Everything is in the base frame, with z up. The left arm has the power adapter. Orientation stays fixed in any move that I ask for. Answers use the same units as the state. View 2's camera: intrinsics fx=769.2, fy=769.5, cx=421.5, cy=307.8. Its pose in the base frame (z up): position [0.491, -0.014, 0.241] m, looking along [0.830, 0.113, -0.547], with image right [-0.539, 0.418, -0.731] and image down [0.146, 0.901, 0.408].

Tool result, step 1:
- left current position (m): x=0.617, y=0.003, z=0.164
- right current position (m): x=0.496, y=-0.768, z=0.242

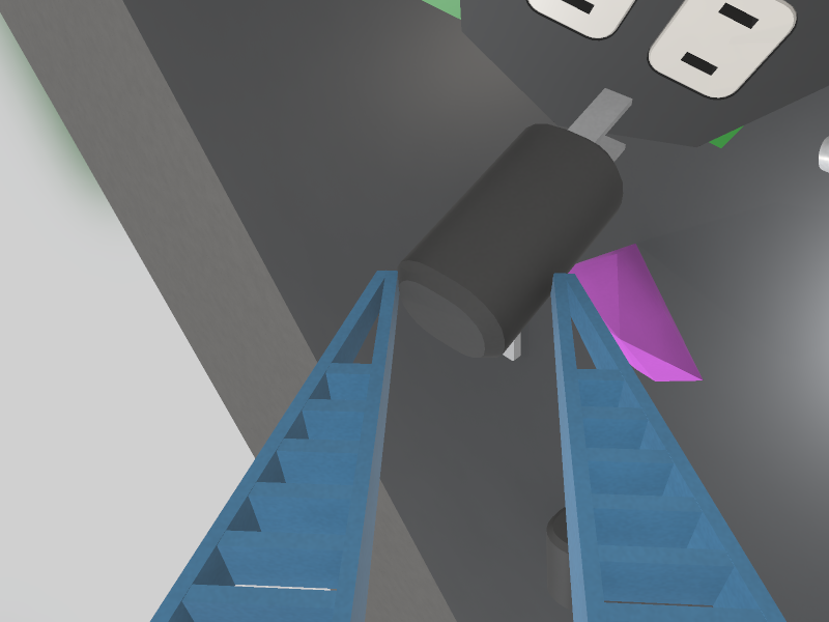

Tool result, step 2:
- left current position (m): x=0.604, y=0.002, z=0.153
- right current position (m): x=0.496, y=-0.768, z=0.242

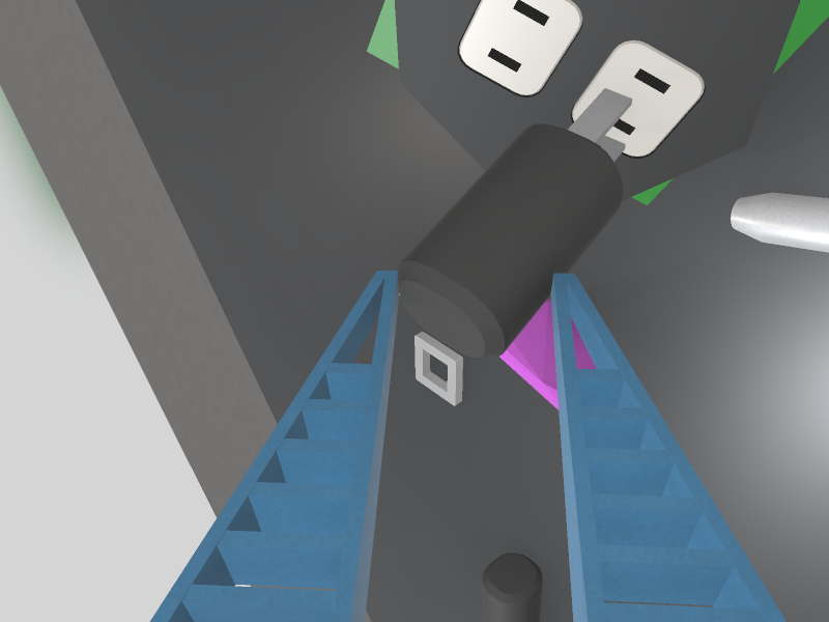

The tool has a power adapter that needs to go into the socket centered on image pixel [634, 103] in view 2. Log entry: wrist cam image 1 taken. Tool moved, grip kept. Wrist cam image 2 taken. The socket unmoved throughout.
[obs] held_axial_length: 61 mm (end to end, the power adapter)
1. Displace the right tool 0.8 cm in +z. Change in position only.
x=0.000, y=0.000, z=0.008
